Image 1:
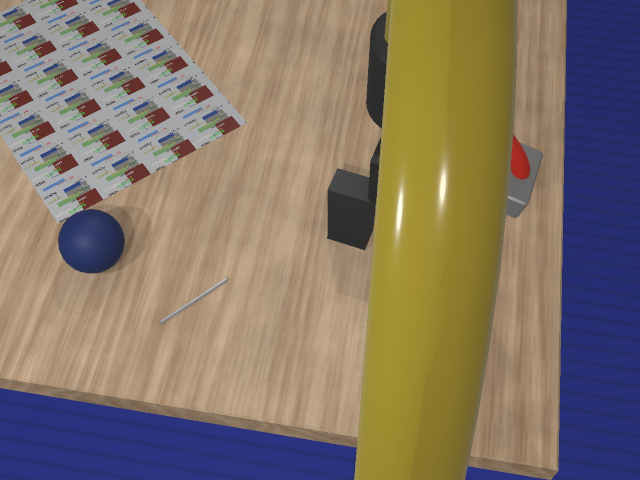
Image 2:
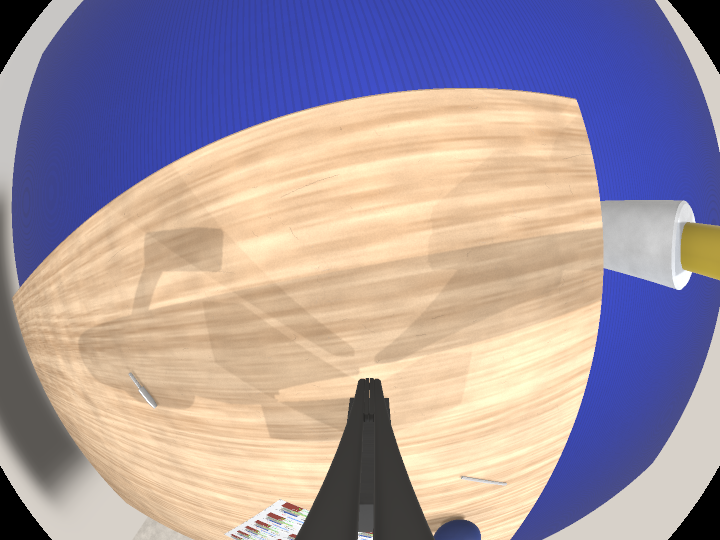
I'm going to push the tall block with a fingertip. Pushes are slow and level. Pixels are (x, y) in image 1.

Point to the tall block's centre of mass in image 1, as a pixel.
(351, 210)
